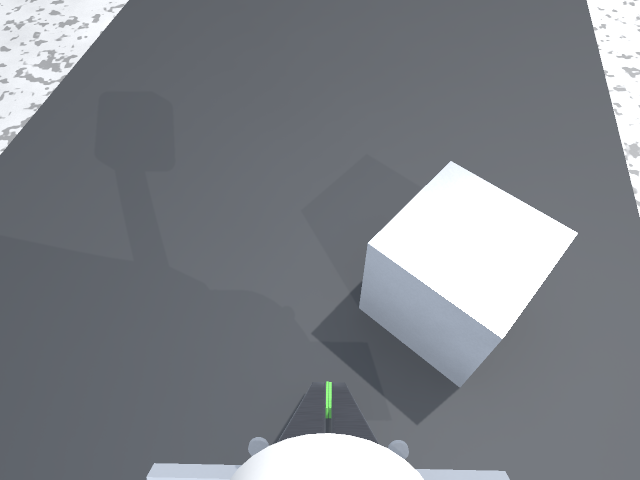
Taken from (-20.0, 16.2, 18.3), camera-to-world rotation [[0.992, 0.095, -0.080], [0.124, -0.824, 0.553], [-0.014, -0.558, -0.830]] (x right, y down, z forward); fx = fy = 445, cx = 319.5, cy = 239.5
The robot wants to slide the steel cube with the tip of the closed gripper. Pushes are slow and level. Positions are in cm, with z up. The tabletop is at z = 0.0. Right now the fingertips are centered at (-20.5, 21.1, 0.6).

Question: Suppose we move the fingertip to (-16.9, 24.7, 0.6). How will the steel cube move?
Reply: It slides along with almost no turn.

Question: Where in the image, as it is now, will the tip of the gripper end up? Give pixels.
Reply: (421, 312)

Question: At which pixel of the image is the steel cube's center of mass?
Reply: (455, 275)
